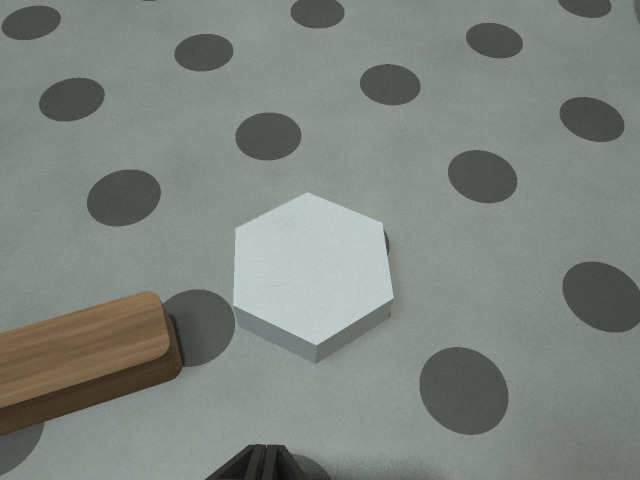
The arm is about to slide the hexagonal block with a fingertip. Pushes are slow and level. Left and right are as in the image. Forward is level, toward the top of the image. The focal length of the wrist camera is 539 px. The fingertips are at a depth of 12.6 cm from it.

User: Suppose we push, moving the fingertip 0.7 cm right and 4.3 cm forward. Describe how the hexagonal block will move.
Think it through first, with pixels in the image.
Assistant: The push goes from [266, 468] to [300, 304].
In the image, it goes mostly up.
The center of mass is at [311, 273].
The push's line passes through the center of mass.
Pushing up, through the center of mass, slides it with almost no turn.
Answer: It slides along with almost no turn.
